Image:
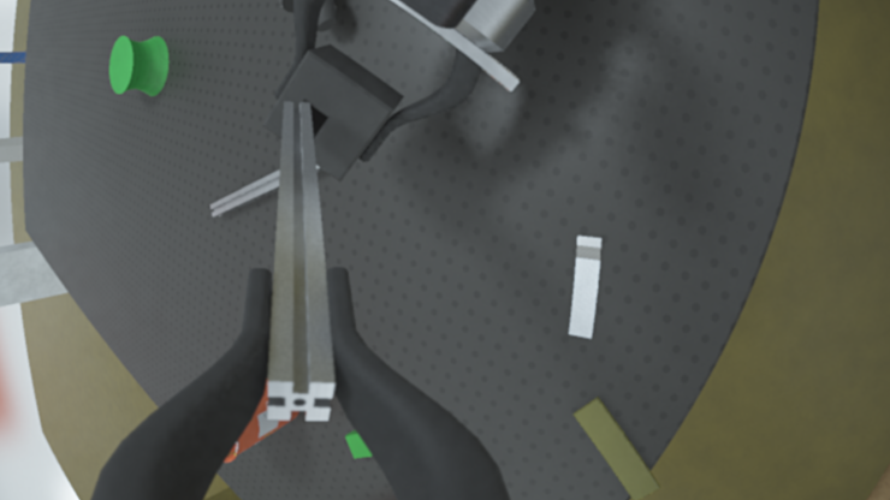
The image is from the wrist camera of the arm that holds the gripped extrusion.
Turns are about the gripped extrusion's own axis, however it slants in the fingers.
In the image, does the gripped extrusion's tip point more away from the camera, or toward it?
away
